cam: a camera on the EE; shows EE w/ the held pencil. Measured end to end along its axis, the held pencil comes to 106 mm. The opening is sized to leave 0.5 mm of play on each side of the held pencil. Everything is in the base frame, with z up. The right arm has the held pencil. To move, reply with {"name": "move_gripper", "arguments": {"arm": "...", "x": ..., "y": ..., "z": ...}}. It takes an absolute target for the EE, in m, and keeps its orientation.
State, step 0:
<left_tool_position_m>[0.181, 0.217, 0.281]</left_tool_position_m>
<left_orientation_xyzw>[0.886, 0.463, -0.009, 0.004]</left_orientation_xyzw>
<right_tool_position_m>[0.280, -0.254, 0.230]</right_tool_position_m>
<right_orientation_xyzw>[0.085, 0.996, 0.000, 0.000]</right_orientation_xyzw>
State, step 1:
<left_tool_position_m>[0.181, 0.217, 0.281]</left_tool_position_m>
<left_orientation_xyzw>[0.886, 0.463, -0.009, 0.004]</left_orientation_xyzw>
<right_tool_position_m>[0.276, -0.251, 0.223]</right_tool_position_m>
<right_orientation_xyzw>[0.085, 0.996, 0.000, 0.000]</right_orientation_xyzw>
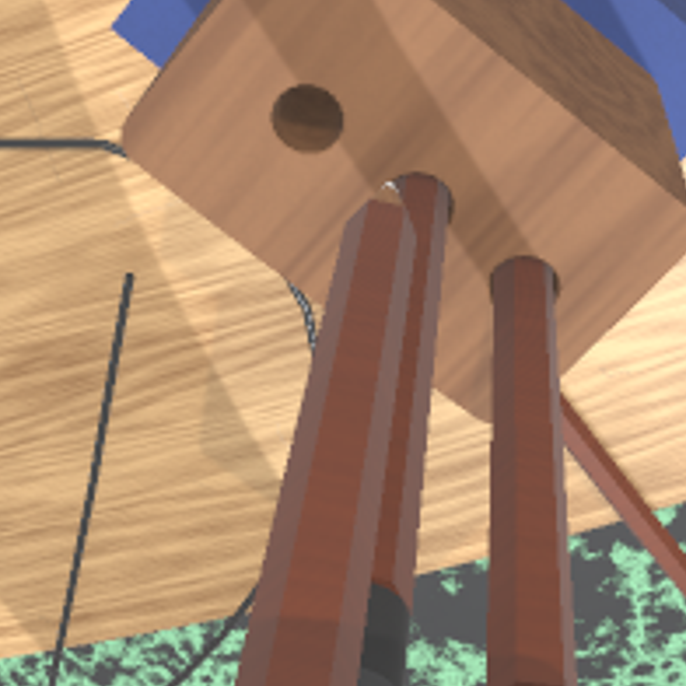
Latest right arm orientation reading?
[0.085, 0.996, 0.000, 0.000]

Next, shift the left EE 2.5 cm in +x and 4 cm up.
{"name": "move_gripper", "arguments": {"arm": "left", "x": 0.206, "y": 0.217, "z": 0.321}}
